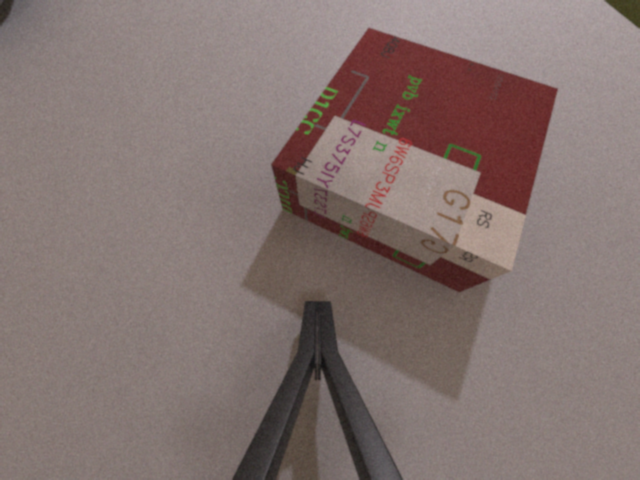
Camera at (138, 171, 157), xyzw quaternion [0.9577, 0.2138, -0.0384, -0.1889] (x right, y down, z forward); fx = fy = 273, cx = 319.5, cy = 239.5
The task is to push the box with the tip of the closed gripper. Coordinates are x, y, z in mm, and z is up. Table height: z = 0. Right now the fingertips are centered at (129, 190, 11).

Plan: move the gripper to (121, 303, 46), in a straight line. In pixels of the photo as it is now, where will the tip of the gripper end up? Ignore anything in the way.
(391, 103)

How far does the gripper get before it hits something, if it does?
About 45 mm

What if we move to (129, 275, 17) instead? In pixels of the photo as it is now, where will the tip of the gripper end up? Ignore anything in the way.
(377, 178)
